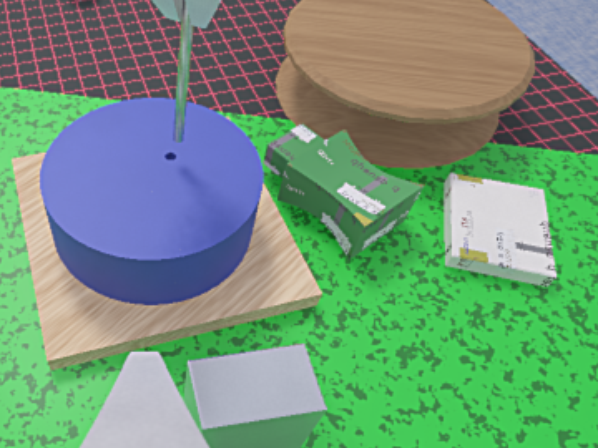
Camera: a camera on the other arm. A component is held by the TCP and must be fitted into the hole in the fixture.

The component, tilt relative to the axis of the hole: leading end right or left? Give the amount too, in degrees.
2° left
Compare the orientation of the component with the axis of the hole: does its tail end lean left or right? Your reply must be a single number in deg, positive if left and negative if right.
-2
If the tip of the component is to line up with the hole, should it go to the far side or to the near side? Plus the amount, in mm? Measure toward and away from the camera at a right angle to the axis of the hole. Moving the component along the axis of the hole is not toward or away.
1 mm to the far side
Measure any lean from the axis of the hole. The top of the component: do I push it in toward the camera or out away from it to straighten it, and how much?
In toward the camera, 12 degrees
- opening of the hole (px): [170, 156]
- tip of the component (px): [178, 139]
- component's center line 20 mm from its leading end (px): [181, 91]
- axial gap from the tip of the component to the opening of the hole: 10 mm
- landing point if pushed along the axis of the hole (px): [177, 158]
